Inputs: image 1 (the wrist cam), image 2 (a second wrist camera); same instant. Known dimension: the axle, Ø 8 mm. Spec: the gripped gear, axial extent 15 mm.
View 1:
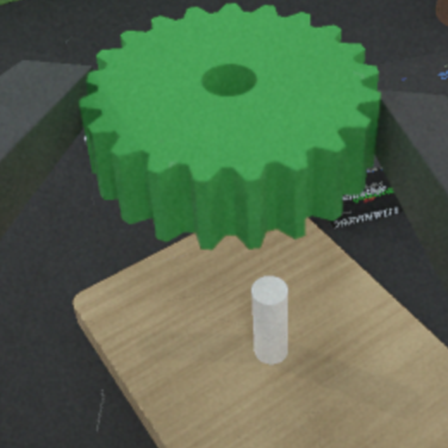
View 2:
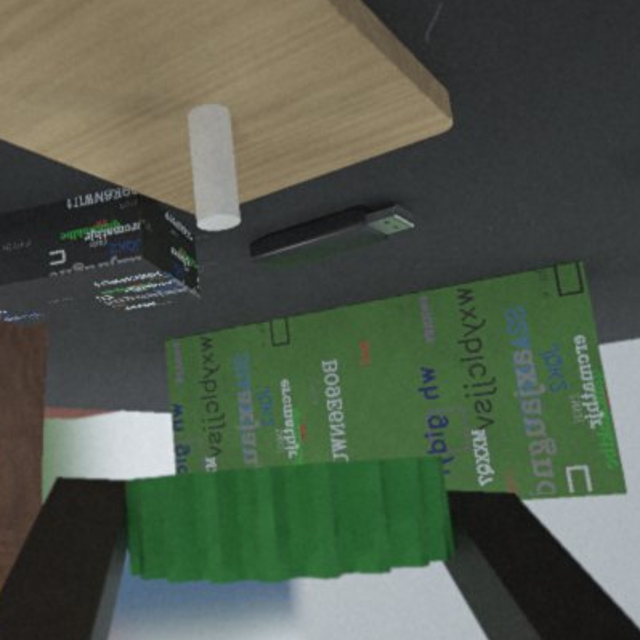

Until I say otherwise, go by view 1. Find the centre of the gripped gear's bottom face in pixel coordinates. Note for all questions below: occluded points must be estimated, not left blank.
(232, 145)
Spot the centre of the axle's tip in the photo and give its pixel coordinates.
(269, 290)
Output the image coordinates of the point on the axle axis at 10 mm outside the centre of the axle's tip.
(268, 260)
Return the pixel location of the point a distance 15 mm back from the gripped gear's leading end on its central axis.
(229, 80)
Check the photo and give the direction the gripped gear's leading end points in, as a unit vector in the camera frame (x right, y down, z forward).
[0.04, 0.80, 0.61]
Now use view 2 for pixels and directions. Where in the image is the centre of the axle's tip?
(218, 222)
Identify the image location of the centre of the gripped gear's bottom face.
(279, 468)
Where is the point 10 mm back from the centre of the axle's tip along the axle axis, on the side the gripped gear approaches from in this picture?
(223, 274)
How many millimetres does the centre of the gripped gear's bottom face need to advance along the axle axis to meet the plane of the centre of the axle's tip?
46 mm
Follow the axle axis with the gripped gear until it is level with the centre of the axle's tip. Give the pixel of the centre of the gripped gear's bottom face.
(252, 212)
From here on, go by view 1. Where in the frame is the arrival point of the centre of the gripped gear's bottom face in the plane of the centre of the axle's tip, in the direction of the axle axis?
(241, 304)
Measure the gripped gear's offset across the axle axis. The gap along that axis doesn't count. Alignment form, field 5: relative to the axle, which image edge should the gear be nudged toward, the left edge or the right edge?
Right edge
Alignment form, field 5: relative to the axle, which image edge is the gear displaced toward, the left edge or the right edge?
Left edge
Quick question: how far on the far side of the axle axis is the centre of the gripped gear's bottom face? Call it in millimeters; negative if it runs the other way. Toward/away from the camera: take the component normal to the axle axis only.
-4
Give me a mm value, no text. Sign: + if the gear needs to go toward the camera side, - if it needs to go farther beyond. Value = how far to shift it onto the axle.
-4
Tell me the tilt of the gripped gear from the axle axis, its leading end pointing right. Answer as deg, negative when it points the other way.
-1
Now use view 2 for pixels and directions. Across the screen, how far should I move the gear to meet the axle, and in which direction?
6 mm to the left
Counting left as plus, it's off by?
-6 mm
